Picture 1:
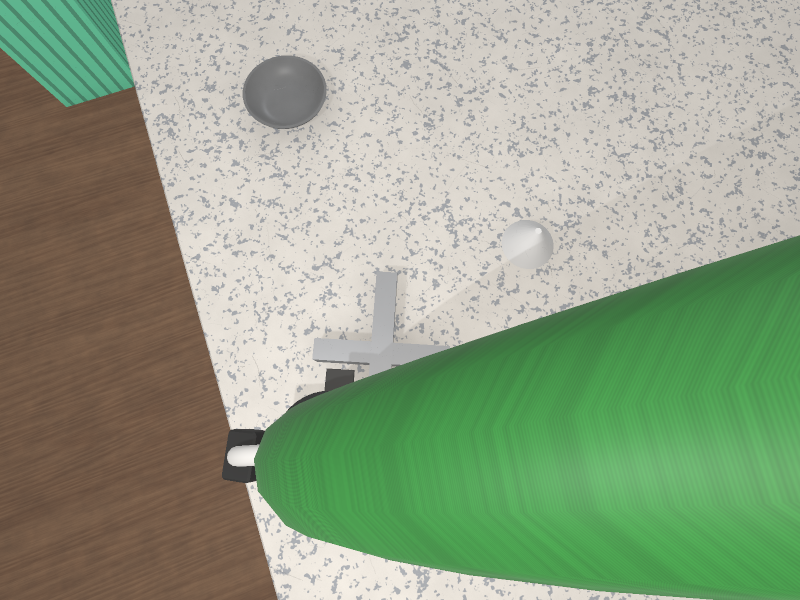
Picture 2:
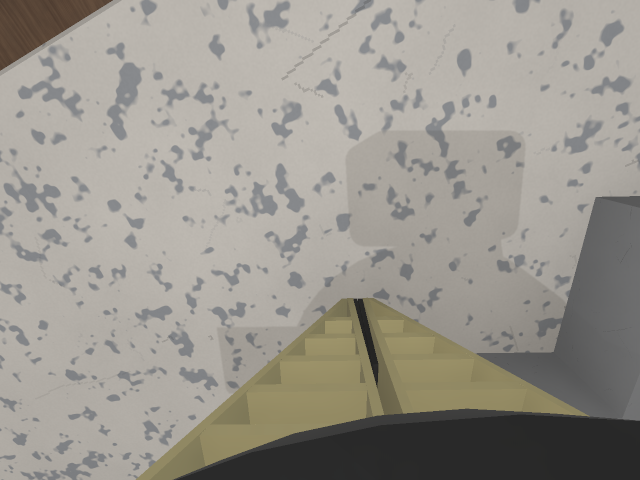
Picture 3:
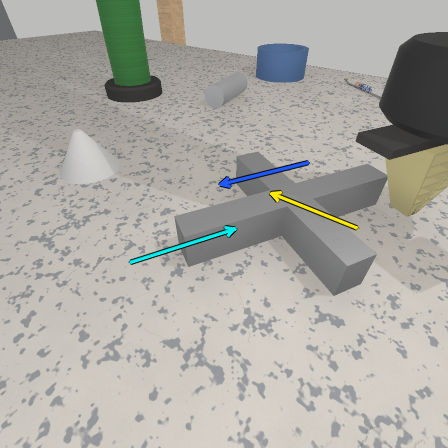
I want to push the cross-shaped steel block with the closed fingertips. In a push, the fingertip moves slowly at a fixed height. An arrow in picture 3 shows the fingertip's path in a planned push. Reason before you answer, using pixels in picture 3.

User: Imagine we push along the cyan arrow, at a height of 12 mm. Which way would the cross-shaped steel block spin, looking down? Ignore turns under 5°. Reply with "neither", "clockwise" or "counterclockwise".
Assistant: Center of mass: (288, 209)
Path: (131, 262) to (234, 229)
Looking along the push, its line passes 1 mm right of the center of mass.
That leaves almost no lever to turn it.
Answer: neither
